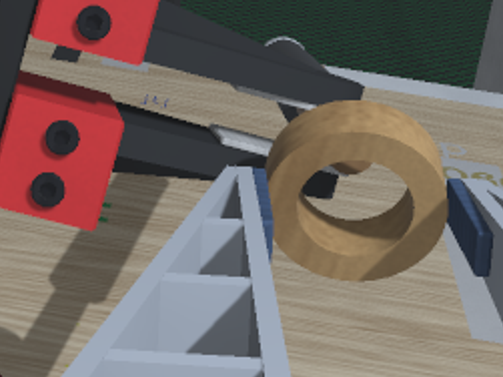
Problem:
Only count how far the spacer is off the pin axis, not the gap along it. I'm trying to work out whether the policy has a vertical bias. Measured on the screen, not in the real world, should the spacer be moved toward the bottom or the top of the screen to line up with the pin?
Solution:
Top

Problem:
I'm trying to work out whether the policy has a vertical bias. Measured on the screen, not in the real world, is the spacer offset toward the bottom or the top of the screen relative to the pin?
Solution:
Bottom

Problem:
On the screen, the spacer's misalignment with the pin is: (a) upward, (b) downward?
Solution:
(b) downward

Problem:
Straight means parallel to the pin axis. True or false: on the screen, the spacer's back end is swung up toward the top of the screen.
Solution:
False

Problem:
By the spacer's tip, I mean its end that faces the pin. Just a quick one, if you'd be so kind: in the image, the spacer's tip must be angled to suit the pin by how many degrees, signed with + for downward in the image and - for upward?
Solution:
+24°

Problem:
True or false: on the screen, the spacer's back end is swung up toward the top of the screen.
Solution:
False

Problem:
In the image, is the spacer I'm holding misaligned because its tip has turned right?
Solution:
Yes

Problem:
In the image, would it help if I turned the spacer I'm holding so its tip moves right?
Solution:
No
